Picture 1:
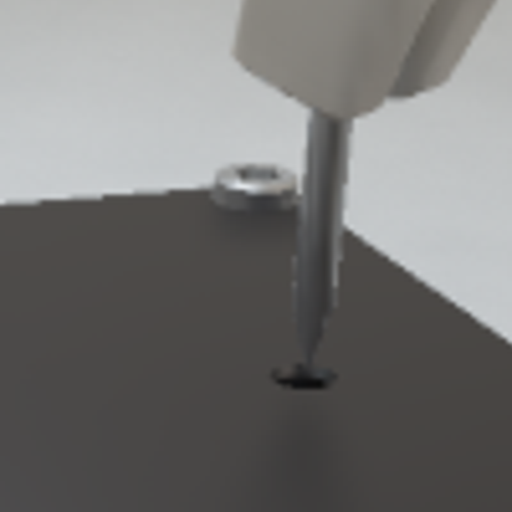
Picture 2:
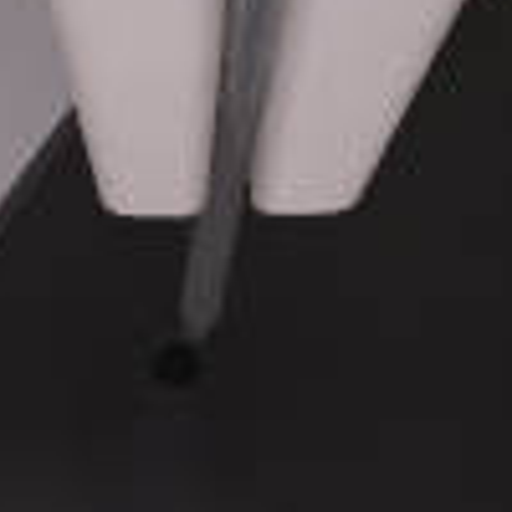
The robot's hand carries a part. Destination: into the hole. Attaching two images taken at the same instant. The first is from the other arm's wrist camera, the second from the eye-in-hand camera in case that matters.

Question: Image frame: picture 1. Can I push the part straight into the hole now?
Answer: Not yet. Move the part 1.1 mm to the far side. Then guide it straight in.
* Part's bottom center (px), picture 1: (307, 364)
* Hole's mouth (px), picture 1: (304, 376)
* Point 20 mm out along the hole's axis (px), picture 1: (327, 57)
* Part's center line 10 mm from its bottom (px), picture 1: (322, 205)
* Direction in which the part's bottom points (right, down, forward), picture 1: [-0.05, 0.92, 0.38]
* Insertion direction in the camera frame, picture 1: [-0.03, 0.91, 0.41]
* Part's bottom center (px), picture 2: (193, 341)
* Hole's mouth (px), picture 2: (179, 358)
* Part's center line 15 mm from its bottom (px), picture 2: (220, 201)
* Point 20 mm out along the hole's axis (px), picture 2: (226, 169)
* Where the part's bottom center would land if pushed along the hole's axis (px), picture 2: (191, 350)
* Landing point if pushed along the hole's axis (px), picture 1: (305, 383)
